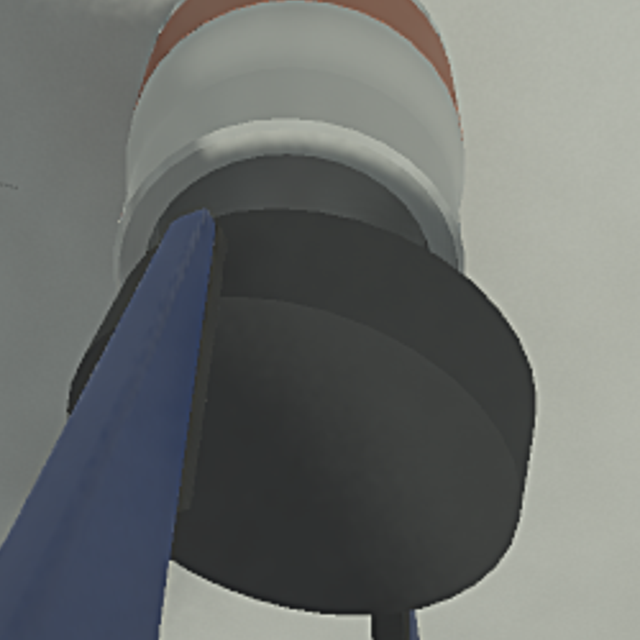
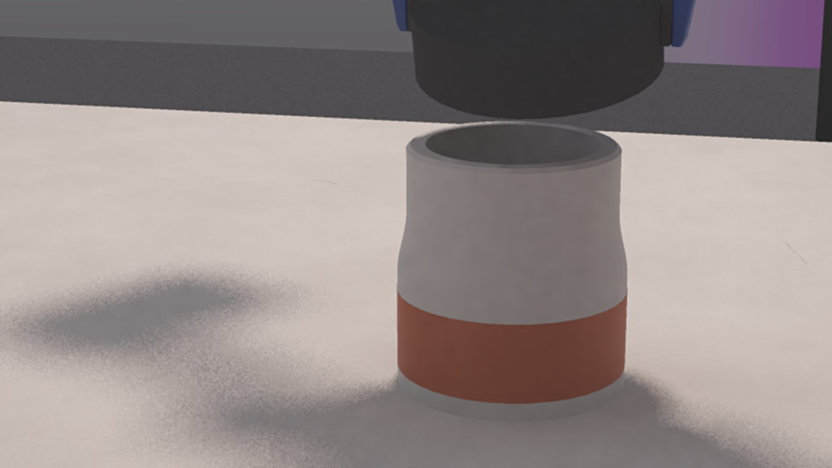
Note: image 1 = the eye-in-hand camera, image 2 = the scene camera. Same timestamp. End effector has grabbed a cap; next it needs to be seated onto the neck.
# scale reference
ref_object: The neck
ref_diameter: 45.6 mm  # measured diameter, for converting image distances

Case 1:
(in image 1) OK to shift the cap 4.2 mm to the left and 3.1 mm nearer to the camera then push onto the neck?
No. Tilt the cap's rear end 13° to the right and 6° nearer to the camera, pivoting on its leading end. Then make that move, and slide it straight on.
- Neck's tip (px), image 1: (288, 284)
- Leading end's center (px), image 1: (317, 385)
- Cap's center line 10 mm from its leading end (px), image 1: (296, 445)
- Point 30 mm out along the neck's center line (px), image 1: (278, 440)
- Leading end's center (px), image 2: (539, 65)
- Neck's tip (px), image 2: (513, 143)
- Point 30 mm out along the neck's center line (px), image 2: (515, 1)
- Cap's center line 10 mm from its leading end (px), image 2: (536, 20)
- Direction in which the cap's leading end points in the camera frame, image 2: [0.09, 0.87, 0.49]
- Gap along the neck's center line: 16.5 mm
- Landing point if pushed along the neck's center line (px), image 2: (537, 142)
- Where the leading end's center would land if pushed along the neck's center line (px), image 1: (319, 305)
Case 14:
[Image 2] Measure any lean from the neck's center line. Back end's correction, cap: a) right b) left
a
